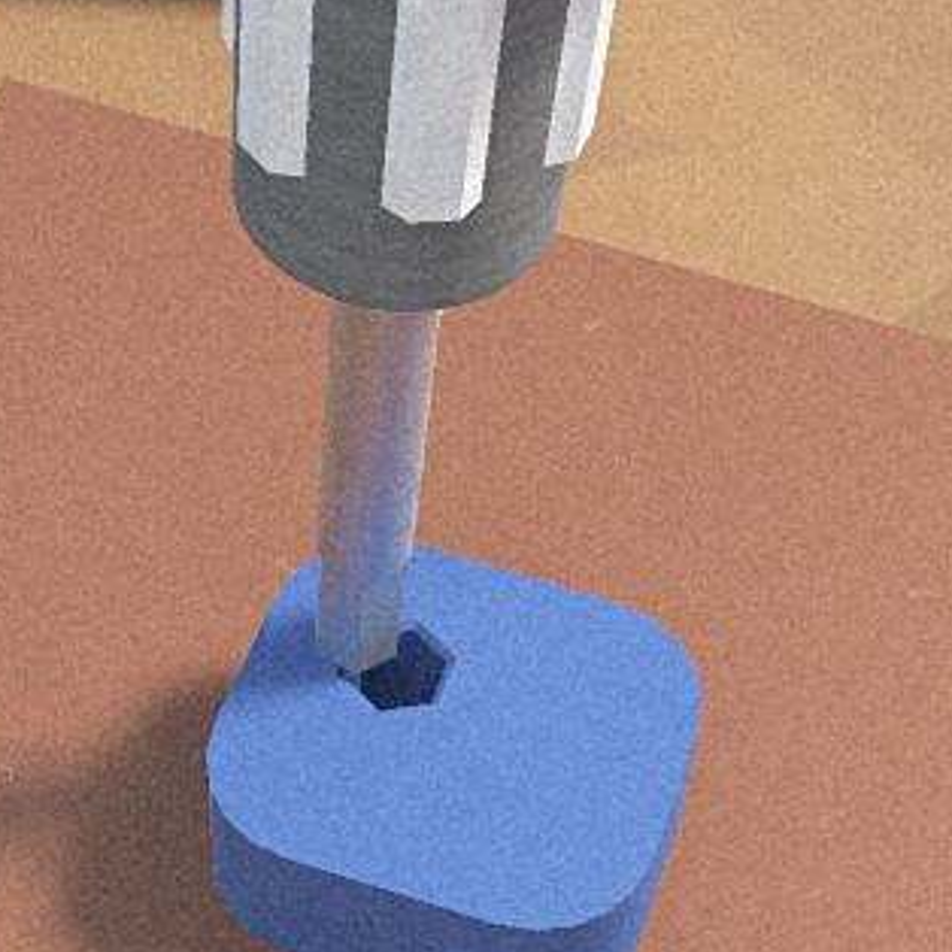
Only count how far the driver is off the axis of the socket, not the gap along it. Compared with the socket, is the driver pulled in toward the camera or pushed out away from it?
Pushed out
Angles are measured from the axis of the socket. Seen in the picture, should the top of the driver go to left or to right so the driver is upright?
left
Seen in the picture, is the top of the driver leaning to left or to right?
right
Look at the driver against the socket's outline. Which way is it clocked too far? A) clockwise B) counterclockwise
B
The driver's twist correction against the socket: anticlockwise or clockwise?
The twist correction is clockwise.
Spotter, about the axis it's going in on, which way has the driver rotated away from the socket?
Counterclockwise
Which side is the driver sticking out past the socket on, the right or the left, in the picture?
left
